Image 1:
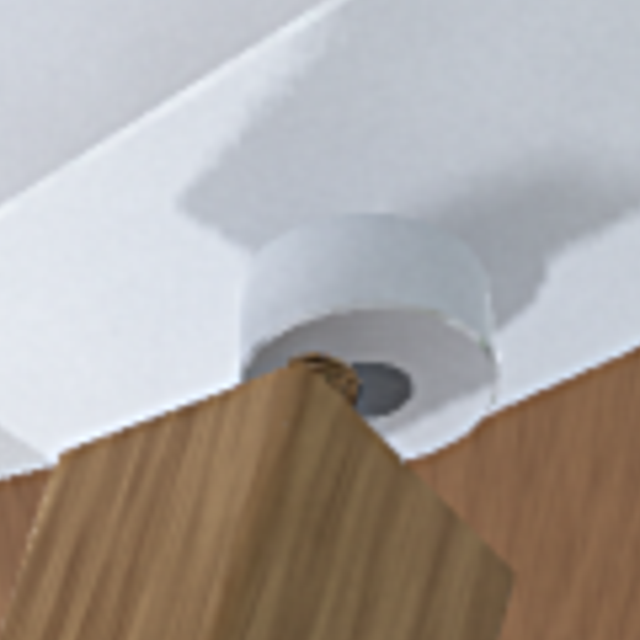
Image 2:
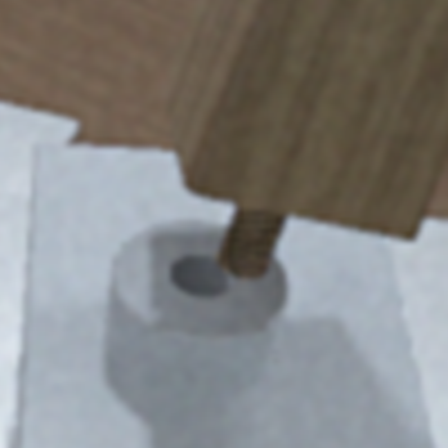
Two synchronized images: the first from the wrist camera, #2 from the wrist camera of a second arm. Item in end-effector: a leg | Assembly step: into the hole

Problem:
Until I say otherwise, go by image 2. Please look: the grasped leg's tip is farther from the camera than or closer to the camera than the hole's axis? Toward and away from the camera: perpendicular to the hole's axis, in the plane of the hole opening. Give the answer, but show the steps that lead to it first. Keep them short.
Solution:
Image 2: tip at (239, 266), hole at (200, 275)
Image 1: tip at (322, 378), hole at (366, 390)
Let g be the gap along the axis, d the offset away from image 2's camera, and s the offset to the right in image 2
s ≈ 3.9 mm
In image 2 it looks 1.8 mm out along the axis: 0.74 g + 0.67 d - 0.01 s = 1.8
In image 1 it looks -3.2 mm across the axis (right is positive): -0.93 d - 0.38 s = -3.2
Solving: g = 0.8 mm, d = 1.8 mm
Answer: farther
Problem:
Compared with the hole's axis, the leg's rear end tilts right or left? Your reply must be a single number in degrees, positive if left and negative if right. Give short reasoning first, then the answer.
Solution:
Tip at (239, 266)
20 mm back along its center line: (304, 105)
If it were straight, that would be at (271, 118)
The difference has a component of 30.8 px right
At about 10.15 px/mm, that's 30.8 / 10.15 = 3.0 mm
Its rear end leans asin(3.0 / 20) = 9° that way, so its tip points left
Answer: -9
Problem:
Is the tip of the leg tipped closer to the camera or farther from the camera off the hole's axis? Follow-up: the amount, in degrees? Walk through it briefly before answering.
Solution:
If it were straight, the leg would be seen about 49° from end-on
It's seen about 61° from end-on
Its rear end leans 61 - 49 = 12° farther from the camera, so its tip points closer to the camera
Answer: 12 deg closer
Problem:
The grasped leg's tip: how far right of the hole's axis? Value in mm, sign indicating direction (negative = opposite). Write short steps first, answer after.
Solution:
Tip at (239, 266), hole at (200, 275)
Gap along the axis ≈ 0.9 mm
Pushed straight in, it lands at (238, 271)
Its miss has a component of 36.2 px right
Scale that way ≈ 9.27 px/mm
Offset = 36.2 / 9.27 = 3.9 mm
Answer: +3.9
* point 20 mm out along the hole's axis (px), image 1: (383, 619)
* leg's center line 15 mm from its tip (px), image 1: (273, 535)
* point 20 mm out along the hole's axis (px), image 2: (228, 129)
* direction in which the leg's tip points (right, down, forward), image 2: [-0.22, 0.82, 0.53]
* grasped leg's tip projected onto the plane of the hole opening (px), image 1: (321, 369)
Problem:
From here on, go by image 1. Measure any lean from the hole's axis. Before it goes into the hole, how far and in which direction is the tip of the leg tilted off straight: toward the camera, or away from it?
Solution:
3° away from the camera
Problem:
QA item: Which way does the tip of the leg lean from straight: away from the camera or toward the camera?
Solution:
The tip leans 3° away from the camera.
